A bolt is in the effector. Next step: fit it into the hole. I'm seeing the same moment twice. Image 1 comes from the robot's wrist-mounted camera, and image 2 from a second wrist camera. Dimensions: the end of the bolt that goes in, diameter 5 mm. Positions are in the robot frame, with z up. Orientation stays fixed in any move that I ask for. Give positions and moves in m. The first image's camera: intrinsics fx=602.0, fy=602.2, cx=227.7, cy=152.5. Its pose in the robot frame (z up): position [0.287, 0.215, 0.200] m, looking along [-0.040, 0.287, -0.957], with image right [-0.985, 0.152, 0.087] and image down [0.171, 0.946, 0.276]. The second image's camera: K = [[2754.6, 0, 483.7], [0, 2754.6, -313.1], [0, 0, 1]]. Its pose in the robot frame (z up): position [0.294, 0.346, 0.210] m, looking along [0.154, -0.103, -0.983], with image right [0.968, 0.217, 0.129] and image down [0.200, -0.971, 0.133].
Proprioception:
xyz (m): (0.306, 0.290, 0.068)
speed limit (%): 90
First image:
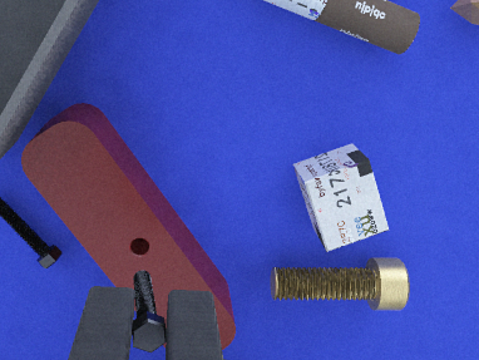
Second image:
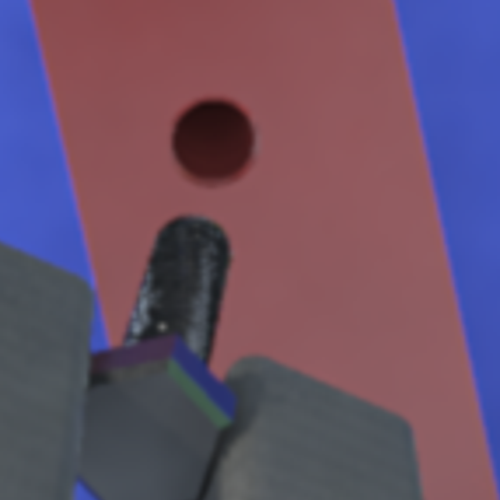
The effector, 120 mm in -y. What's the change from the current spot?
(0.000, -0.120, 0.000)
